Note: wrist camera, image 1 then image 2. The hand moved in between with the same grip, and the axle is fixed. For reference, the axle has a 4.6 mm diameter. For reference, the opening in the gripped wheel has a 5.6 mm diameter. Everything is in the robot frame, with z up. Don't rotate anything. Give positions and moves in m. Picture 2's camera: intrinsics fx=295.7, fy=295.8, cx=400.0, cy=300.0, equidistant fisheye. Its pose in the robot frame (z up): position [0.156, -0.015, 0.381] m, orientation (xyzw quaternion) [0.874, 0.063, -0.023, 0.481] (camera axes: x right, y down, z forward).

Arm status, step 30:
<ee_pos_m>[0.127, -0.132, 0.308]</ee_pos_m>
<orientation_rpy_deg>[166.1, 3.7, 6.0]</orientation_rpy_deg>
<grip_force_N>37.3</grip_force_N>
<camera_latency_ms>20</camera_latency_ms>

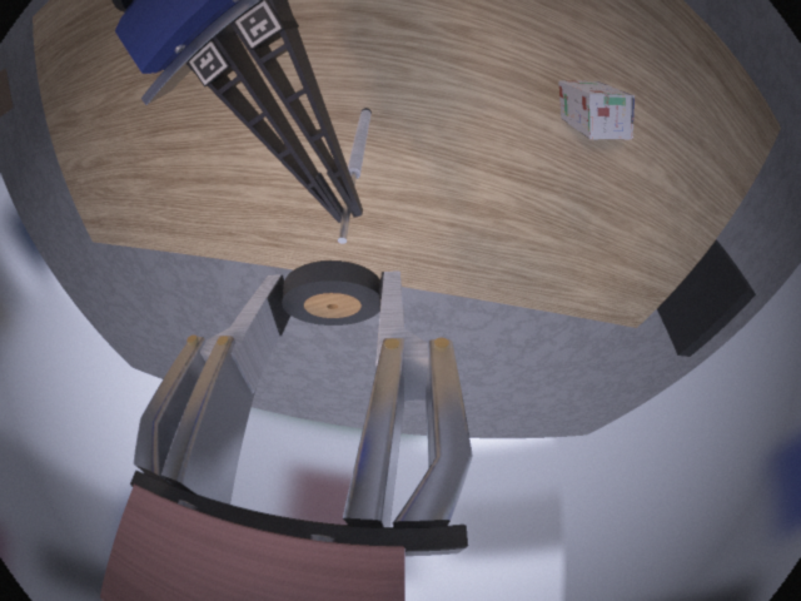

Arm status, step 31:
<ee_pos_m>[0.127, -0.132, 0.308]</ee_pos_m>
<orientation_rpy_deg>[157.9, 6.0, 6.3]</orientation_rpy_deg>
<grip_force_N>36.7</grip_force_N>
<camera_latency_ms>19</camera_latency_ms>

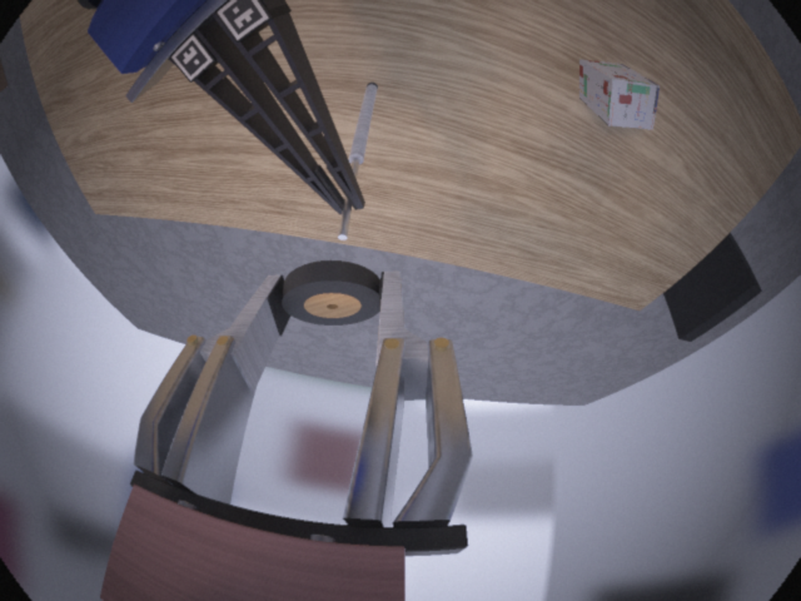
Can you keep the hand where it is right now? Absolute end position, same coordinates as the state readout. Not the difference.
[0.127, -0.132, 0.308]
